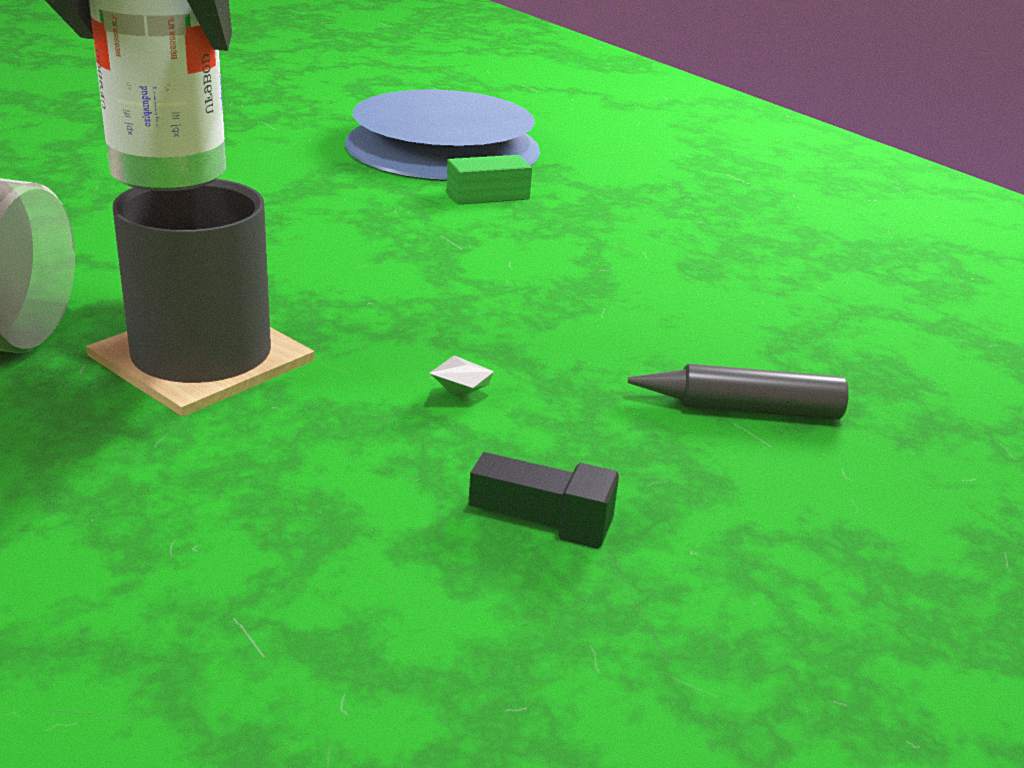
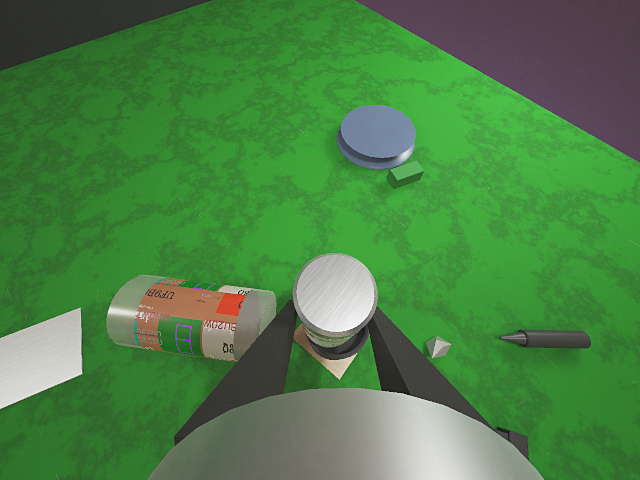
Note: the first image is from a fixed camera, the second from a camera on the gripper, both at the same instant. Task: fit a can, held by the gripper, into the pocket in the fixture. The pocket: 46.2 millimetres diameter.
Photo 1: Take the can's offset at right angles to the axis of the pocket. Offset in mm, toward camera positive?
-3.1 mm

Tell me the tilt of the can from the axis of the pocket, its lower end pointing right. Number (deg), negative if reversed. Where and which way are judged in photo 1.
0.0

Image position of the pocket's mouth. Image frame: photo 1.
[189, 202]

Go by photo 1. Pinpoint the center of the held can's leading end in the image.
[168, 172]

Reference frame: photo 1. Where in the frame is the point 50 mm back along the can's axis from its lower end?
[155, 30]

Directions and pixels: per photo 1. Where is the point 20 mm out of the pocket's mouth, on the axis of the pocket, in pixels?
[185, 149]

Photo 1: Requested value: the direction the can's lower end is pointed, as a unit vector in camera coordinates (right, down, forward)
[-0.07, 0.86, 0.50]

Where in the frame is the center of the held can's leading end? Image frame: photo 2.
[328, 319]

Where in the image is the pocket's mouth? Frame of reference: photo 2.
[337, 322]

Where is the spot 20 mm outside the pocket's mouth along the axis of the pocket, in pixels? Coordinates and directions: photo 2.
[338, 318]

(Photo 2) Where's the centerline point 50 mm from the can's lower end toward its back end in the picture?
[331, 306]

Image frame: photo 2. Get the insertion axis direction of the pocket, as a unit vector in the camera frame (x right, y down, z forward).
[0.00, 0.44, 0.90]

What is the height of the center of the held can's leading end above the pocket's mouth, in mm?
10.4 mm

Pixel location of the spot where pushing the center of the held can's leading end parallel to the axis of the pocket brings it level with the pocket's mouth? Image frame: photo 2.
[328, 321]

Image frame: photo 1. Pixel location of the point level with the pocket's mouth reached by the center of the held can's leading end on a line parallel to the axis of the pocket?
[171, 200]
